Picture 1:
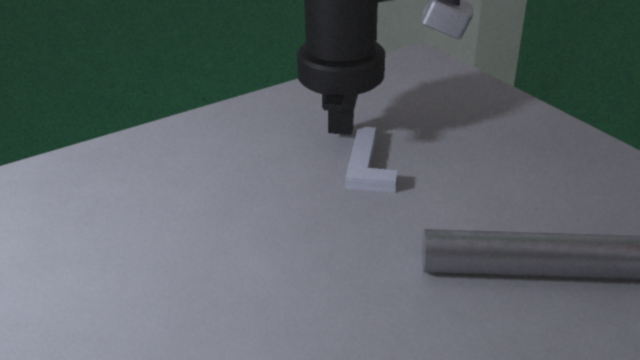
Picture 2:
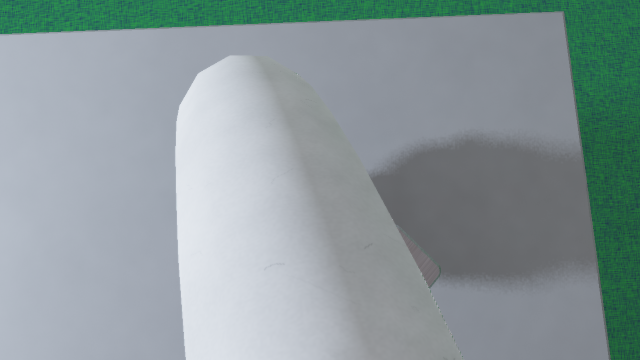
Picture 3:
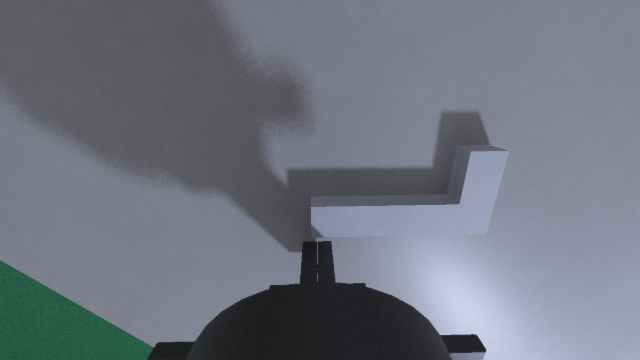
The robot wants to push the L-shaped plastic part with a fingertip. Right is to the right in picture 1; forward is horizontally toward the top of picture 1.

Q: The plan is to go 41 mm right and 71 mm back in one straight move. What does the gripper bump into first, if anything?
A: The L-shaped plastic part
